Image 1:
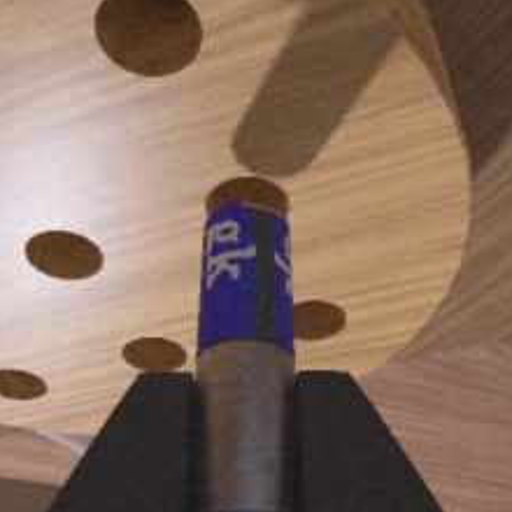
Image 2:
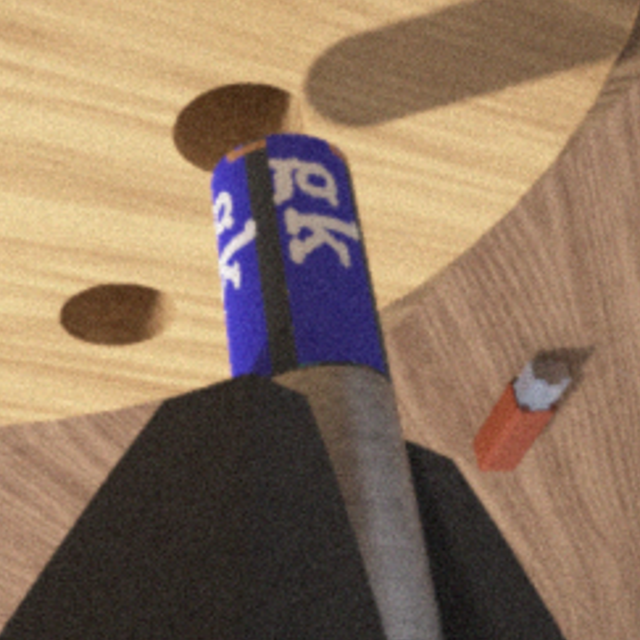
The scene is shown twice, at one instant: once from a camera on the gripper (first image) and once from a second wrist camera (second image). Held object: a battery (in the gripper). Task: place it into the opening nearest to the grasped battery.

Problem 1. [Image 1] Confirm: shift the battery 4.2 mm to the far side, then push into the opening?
Yes. It's already straight, so go ahead.
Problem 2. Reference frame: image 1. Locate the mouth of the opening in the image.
[247, 207]
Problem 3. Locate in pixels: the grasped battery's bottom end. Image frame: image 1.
[246, 229]
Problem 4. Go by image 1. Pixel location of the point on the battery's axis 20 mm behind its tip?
[245, 330]
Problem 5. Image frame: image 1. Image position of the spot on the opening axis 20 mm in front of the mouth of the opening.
[246, 297]
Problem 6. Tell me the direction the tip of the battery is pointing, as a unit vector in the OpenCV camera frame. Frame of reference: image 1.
[0.00, -0.77, 0.64]
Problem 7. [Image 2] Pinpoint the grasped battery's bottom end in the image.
[280, 177]
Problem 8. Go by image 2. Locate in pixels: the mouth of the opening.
[242, 131]
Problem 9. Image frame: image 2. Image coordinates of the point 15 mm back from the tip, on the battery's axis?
[299, 299]
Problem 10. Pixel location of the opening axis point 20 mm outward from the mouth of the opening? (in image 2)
[262, 282]
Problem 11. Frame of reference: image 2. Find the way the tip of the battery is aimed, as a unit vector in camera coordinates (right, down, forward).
[-0.14, -0.80, 0.59]
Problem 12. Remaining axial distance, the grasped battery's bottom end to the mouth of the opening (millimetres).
9.2 mm
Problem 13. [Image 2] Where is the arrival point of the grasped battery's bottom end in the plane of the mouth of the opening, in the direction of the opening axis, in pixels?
[270, 110]
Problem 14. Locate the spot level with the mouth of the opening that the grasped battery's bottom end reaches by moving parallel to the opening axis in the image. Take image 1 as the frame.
[247, 190]
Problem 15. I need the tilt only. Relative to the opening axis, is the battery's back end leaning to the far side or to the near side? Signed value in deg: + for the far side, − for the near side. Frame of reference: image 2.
0
